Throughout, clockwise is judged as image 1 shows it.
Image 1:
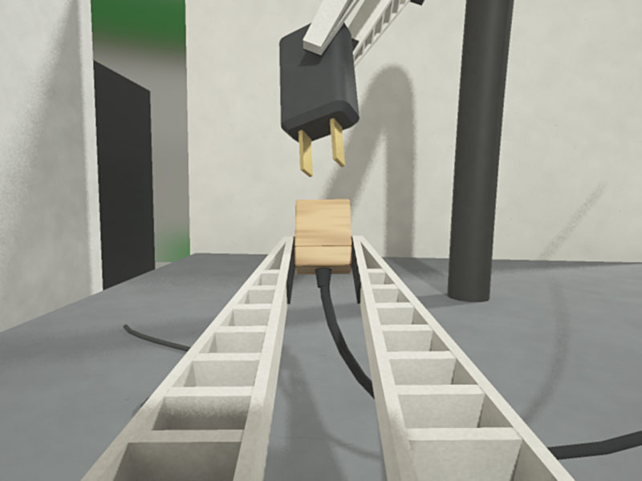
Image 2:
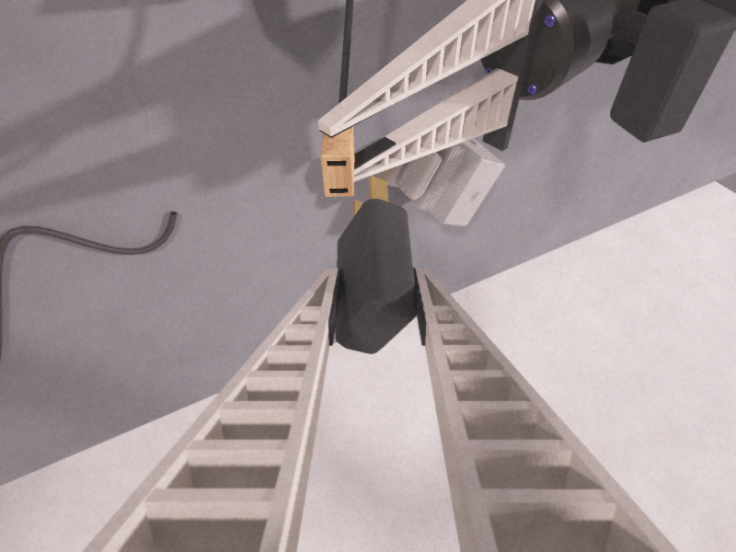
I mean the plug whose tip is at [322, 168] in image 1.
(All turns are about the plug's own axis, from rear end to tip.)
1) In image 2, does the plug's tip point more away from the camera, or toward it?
away
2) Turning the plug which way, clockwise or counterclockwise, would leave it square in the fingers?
clockwise
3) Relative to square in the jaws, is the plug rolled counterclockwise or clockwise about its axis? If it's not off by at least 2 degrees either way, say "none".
counterclockwise
